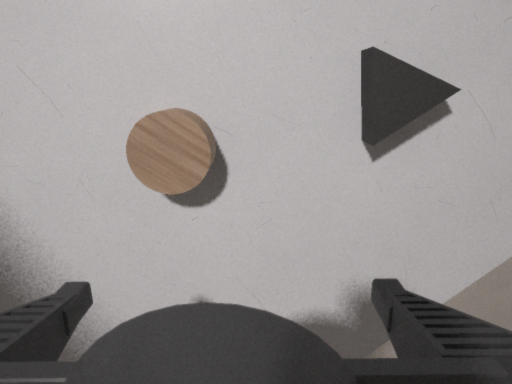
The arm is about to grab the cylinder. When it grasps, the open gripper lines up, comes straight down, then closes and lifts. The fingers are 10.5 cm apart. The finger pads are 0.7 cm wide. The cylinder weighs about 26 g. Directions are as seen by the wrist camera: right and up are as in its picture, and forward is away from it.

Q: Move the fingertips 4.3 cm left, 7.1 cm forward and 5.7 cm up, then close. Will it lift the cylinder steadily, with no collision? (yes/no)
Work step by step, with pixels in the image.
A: Open fingertips: (76, 158) and (256, 156)
Their height above the table: 1.6 cm
Way in: clear.
The fingers overlap it by 0.9 cm from their tips.
Width at the pads: 4.6 cm
Once gripped, the pads press on it head-on.
Weight: about 26 g
Center of mass: (173, 150), 0.4 cm horizontally from the middle of where it's gripped
The pads can hold that.
Answer: yes

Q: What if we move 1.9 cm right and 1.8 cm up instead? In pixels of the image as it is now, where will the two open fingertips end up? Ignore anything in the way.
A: (144, 244) and (422, 241)

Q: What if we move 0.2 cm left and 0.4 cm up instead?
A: (86, 281) and (365, 278)

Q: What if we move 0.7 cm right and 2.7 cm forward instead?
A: (135, 275) and (365, 272)

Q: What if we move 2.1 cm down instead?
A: (92, 349) and (371, 346)

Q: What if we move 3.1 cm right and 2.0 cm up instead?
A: (175, 239) and (454, 236)

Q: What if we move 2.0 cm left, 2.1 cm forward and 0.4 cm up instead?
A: (69, 269) and (309, 266)

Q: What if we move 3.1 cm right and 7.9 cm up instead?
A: (174, 83) and (453, 80)

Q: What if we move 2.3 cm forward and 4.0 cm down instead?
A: (116, 367) and (353, 365)
